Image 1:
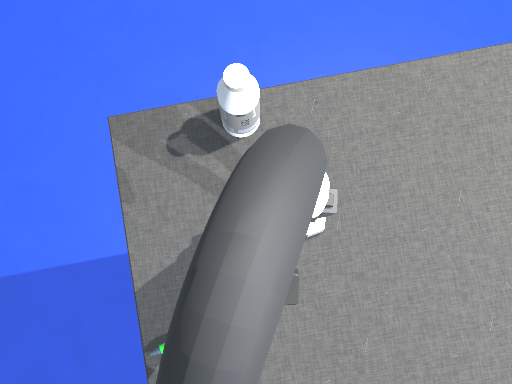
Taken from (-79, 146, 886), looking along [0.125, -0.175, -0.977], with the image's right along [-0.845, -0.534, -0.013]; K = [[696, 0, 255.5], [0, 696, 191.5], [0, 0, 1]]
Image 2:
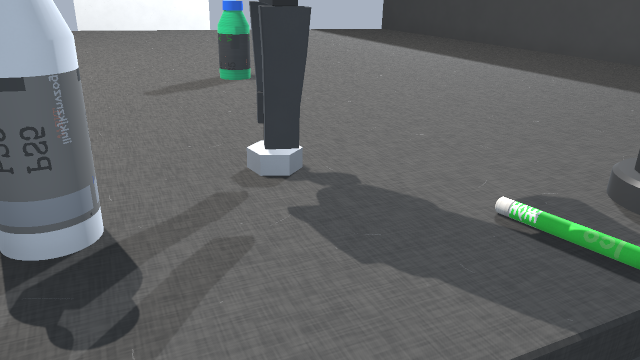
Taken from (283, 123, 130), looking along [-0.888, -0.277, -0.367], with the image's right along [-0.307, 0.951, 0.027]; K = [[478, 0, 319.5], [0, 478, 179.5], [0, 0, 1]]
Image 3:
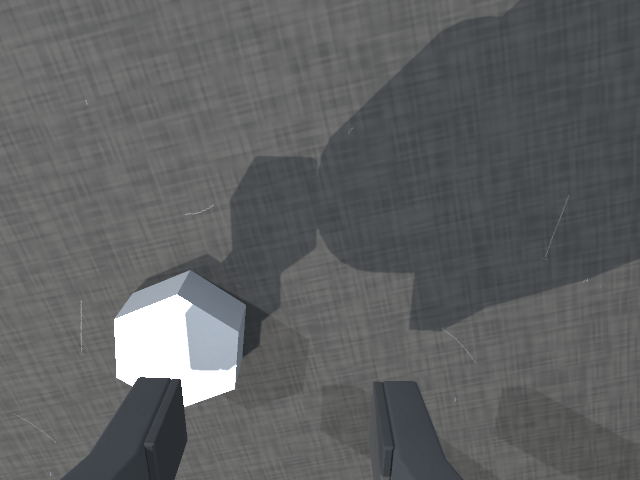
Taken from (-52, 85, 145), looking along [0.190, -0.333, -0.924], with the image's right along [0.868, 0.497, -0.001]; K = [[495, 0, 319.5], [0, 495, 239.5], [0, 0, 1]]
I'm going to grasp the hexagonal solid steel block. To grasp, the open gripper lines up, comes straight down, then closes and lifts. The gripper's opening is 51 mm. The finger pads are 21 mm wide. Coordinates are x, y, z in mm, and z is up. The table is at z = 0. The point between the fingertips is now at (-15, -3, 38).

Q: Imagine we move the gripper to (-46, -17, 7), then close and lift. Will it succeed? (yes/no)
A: yes

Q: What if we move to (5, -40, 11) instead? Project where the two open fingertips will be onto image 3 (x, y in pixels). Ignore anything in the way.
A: (211, 449) and (354, 451)
